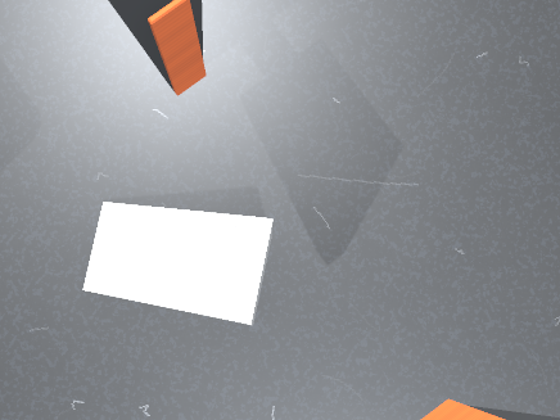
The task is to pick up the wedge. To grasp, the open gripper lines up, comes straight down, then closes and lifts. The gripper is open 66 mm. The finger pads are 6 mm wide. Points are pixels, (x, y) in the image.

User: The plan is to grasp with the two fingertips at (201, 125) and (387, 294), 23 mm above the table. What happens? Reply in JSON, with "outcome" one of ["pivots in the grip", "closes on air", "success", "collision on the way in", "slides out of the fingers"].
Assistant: {"outcome": "closes on air"}
